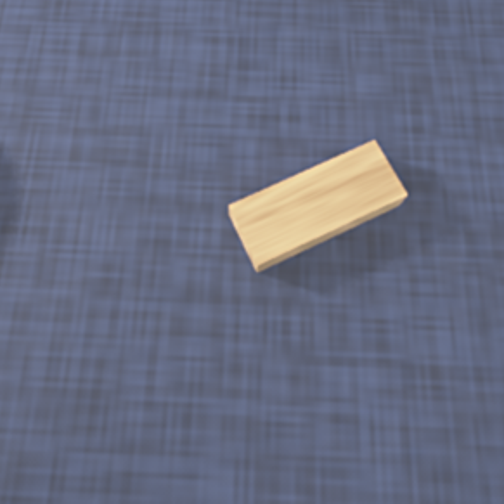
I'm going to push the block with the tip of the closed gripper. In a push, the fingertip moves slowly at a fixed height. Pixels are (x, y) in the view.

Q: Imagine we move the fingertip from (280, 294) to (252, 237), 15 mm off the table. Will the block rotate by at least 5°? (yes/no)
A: yes
